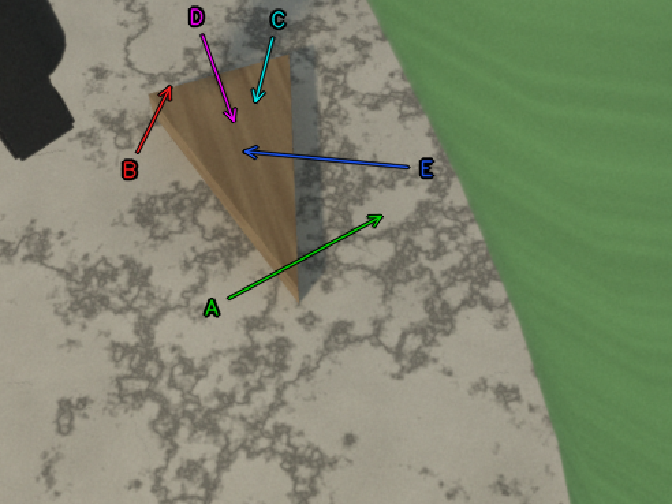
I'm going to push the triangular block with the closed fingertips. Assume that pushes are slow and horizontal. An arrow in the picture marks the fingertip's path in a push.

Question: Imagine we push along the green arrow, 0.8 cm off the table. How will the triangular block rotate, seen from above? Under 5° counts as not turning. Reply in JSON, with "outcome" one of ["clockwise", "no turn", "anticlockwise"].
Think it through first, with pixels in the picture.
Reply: The push goes from [228, 298] to [380, 216].
In the picture, it goes mostly right.
The center of mass is at [245, 150].
The push's line passes below the center of mass.
Pushing right, below the center of mass, turns it counterclockwise.
Answer: {"outcome": "anticlockwise"}
